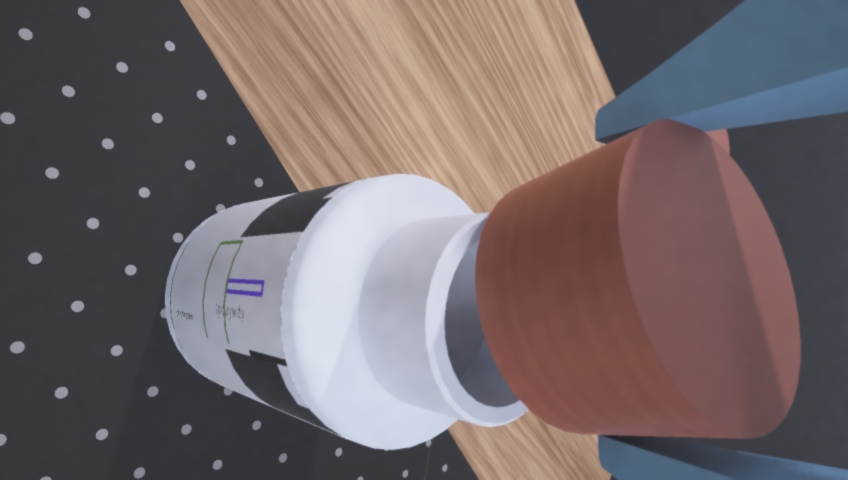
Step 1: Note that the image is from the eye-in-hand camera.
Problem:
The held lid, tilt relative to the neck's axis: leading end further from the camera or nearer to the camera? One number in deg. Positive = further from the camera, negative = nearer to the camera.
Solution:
8

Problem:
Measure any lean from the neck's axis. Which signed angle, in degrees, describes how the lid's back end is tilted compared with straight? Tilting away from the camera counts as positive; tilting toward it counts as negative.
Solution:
-8°

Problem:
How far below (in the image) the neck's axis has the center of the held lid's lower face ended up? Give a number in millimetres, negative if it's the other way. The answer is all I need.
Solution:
-3.2

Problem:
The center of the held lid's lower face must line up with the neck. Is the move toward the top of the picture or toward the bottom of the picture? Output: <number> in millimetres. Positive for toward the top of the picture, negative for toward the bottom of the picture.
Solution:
-3.2

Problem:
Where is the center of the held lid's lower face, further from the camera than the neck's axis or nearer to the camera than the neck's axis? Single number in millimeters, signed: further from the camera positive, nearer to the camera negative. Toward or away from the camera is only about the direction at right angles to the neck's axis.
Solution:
6.9

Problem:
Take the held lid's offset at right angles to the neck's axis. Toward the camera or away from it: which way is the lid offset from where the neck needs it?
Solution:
Away

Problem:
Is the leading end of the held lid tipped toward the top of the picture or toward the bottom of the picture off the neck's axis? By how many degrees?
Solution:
Down, 12°
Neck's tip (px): (506, 317)
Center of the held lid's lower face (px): (570, 300)
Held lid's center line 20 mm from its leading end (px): (701, 271)
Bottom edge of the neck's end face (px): (500, 422)
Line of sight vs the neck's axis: 51°
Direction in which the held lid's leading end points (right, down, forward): [-0.56, 0.26, 0.79]
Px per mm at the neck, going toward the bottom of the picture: 6.7
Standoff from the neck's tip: 6.3 mm
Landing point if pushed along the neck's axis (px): (535, 298)
